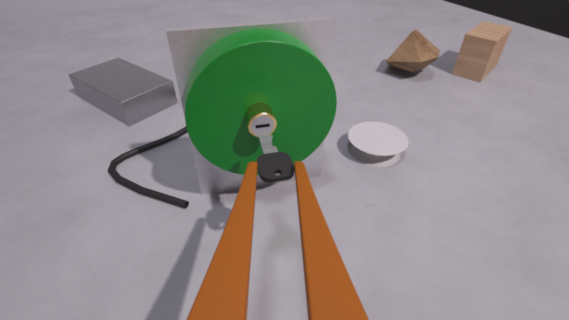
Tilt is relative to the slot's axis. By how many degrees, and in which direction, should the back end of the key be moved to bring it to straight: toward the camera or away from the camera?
7°, toward the camera
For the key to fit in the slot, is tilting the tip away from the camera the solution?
Yes
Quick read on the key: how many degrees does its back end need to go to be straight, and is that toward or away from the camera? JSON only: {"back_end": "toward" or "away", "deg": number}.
{"back_end": "toward", "deg": 7}
